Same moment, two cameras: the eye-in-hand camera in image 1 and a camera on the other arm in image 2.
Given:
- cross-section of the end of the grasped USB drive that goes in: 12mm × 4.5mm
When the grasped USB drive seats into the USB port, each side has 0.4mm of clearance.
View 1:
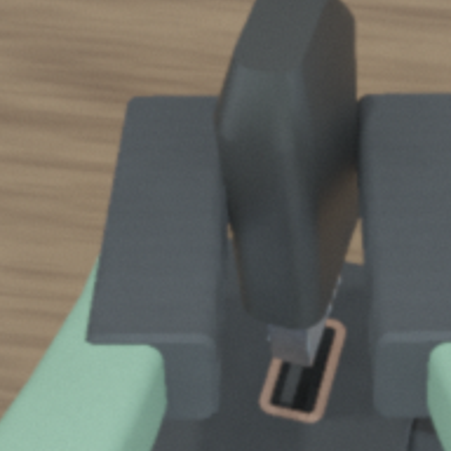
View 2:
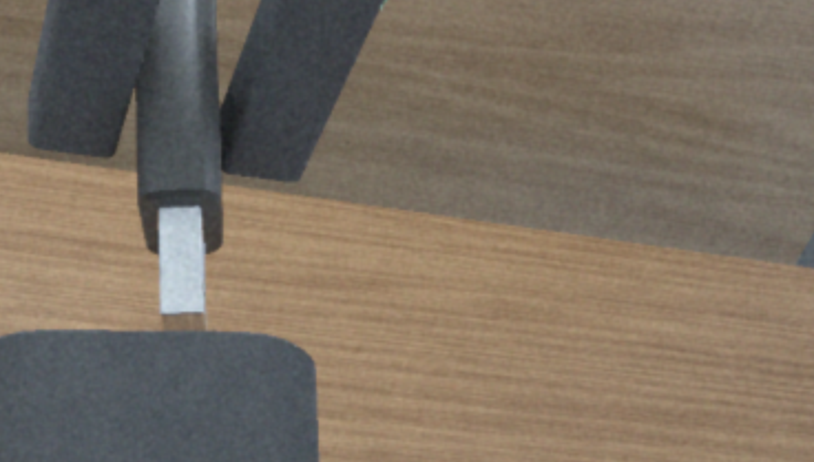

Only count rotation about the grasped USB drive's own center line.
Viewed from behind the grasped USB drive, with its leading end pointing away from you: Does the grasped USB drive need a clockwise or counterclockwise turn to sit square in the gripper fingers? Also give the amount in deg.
18 degrees counterclockwise
